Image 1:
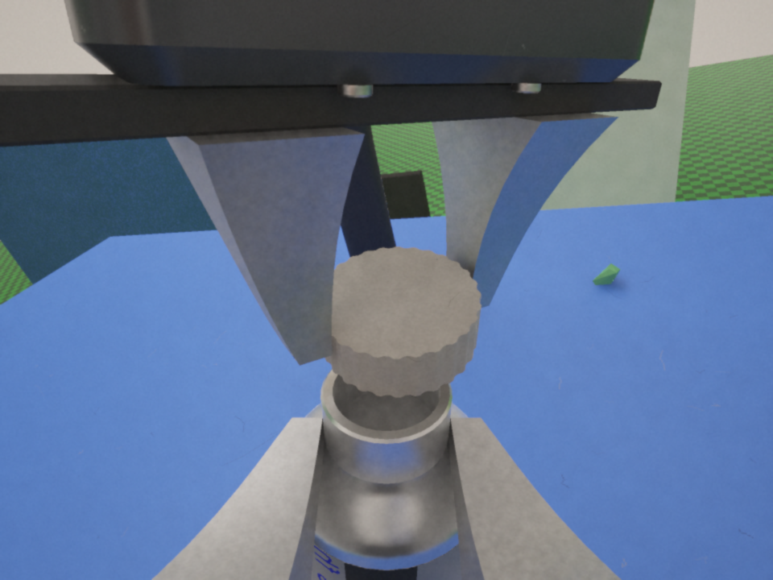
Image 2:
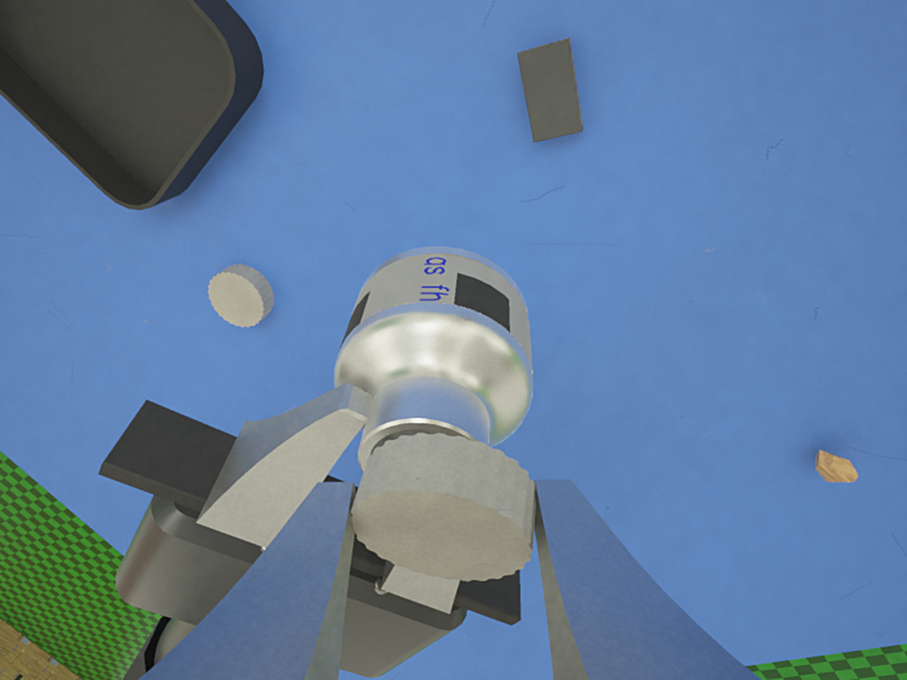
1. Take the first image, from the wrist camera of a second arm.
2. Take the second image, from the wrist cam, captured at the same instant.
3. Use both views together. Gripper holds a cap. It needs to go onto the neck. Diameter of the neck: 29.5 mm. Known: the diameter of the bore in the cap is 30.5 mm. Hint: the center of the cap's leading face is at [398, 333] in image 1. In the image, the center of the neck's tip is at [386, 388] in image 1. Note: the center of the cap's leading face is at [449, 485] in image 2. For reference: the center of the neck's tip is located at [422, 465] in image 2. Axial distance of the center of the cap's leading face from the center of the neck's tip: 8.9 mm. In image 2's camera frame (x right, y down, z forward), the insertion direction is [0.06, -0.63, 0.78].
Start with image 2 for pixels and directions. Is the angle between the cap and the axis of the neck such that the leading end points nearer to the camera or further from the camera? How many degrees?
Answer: Nearer, 6°
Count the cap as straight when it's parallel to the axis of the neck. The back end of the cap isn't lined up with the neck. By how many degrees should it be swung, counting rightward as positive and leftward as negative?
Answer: +6°
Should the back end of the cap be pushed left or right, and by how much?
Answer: Right, 6°
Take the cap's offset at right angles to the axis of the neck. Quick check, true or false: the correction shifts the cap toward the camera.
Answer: False
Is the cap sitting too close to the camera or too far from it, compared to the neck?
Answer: Too close
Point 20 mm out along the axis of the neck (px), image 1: [386, 316]
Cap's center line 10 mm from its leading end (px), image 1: [397, 301]
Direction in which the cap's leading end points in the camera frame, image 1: [0.04, 0.75, 0.66]
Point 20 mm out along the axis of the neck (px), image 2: [411, 547]
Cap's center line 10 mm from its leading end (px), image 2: [440, 531]
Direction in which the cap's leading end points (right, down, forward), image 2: [0.17, -0.69, 0.71]
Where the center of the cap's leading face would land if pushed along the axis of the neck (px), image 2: [452, 451]
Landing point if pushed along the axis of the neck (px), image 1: [398, 363]
